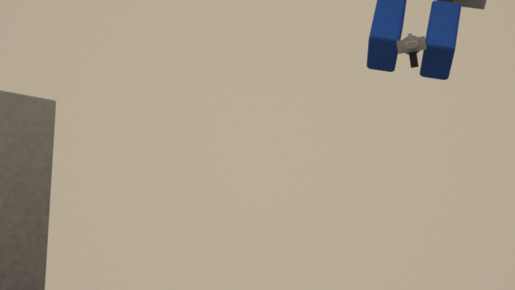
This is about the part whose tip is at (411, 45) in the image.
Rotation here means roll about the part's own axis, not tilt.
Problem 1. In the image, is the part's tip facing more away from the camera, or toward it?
Toward

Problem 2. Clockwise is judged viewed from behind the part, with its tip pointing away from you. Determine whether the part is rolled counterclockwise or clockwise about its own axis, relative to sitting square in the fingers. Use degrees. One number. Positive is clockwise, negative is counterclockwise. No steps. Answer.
17.8

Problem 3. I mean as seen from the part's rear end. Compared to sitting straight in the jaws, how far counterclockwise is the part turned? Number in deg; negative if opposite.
-17.8
